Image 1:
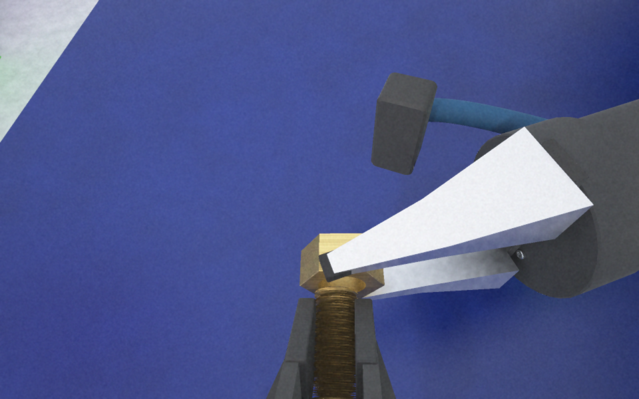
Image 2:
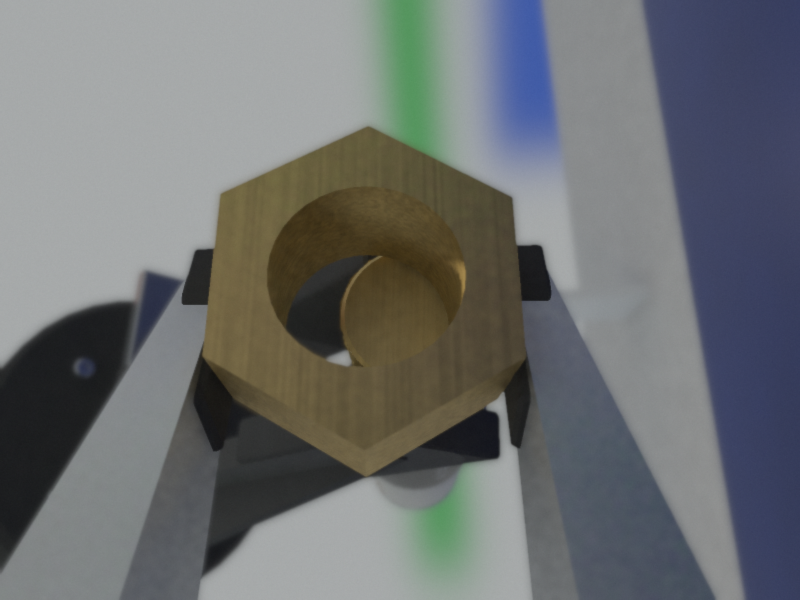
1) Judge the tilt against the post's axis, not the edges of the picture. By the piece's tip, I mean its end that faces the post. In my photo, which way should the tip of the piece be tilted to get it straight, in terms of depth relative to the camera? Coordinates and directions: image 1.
Away from the camera

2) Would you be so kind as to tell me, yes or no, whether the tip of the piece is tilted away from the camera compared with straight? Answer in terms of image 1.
No

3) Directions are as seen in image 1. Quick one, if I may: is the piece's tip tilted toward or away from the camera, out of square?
Toward

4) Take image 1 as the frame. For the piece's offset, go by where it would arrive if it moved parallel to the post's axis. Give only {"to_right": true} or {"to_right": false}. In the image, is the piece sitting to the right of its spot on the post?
{"to_right": true}

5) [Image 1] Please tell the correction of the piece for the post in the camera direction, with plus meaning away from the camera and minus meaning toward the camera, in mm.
+6 mm

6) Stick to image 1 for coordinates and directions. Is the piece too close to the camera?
Yes.

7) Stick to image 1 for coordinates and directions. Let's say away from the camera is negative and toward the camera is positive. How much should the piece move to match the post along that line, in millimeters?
-6 mm
